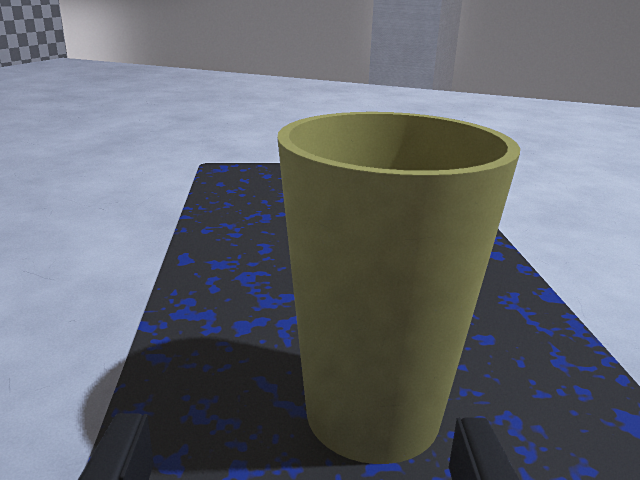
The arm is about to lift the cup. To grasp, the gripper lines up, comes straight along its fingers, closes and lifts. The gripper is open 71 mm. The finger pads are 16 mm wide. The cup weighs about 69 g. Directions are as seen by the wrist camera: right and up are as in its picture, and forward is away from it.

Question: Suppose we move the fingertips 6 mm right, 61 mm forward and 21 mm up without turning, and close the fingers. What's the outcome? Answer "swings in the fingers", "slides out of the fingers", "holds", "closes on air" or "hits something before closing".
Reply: hits something before closing

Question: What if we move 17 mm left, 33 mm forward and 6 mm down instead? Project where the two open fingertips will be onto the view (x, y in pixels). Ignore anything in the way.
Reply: (125, 422) and (368, 425)
